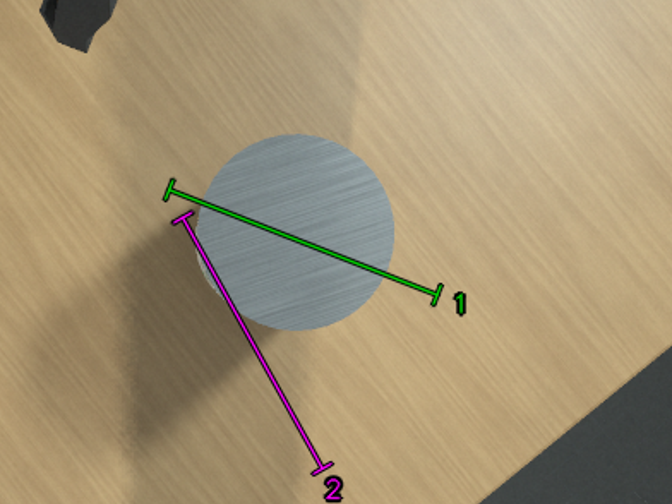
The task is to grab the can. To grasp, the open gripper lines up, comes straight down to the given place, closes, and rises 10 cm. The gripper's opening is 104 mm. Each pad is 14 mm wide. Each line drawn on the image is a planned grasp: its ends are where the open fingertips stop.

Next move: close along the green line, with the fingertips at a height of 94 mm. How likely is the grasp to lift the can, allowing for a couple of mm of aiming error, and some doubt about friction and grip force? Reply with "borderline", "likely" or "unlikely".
likely
